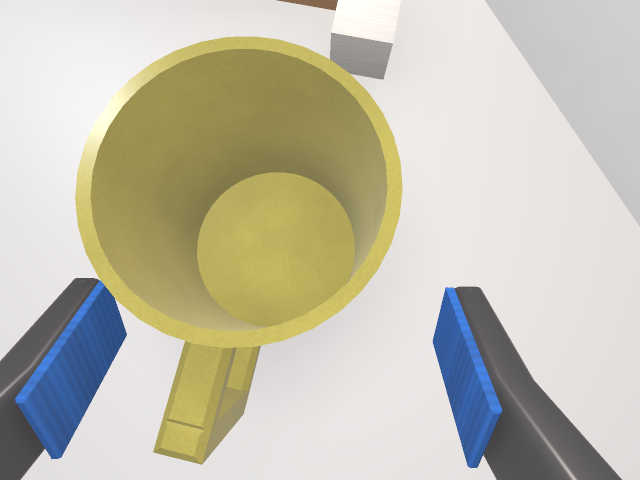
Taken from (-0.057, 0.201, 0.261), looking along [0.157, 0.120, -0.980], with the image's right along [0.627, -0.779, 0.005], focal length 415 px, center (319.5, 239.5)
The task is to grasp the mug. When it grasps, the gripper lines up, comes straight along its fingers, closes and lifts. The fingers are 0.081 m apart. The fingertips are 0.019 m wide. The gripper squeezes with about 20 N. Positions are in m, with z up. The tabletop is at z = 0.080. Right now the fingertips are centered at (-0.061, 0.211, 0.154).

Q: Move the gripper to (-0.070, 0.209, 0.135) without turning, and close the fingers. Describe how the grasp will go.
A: It's held firmly, and lifts cleanly.

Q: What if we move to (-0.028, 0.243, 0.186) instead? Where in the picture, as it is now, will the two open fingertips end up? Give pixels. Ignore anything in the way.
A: (44, 71) and (447, 80)

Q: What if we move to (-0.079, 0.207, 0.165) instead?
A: (52, 381) and (420, 390)

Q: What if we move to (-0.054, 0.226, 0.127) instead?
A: (140, 263) and (388, 269)
